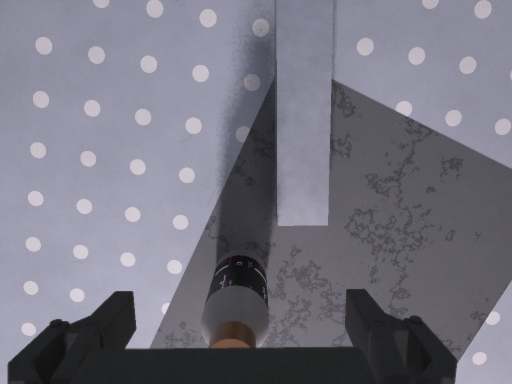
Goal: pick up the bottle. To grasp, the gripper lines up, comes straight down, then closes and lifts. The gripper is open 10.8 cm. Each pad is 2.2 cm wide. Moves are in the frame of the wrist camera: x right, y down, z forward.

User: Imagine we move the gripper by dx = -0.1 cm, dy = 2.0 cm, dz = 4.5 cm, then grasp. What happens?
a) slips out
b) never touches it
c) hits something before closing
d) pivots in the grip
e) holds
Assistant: e

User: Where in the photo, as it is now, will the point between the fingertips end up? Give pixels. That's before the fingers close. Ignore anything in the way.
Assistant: (242, 317)
